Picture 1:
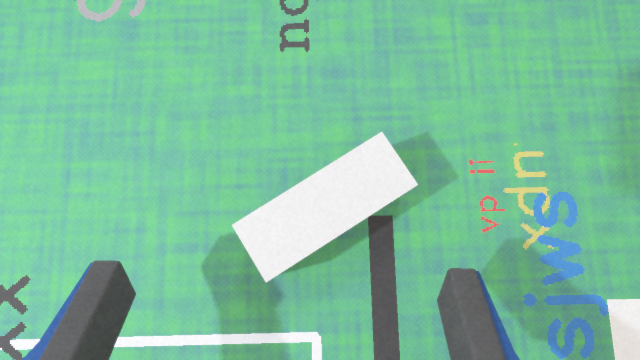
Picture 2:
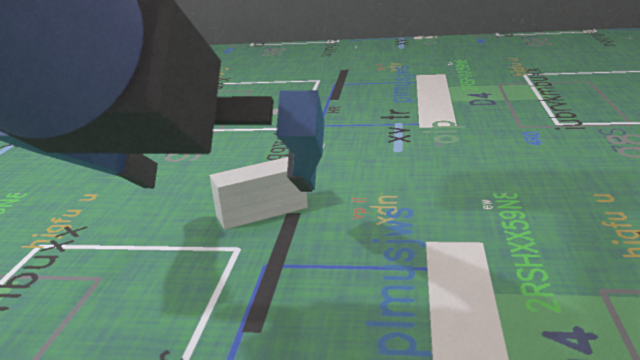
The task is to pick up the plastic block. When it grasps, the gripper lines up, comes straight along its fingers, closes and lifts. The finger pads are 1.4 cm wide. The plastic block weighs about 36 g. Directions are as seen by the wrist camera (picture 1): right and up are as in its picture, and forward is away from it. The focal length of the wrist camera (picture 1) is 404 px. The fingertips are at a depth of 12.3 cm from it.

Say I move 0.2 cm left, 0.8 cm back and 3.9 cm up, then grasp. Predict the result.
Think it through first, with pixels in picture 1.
Open fingertips: (109, 147) and (443, 154)
Their height above the table: 5.2 cm
Way in: clear.
Between the pads: nothing. They close 2.1 cm to the side of it.
Answer: The fingers miss it, and close on air.
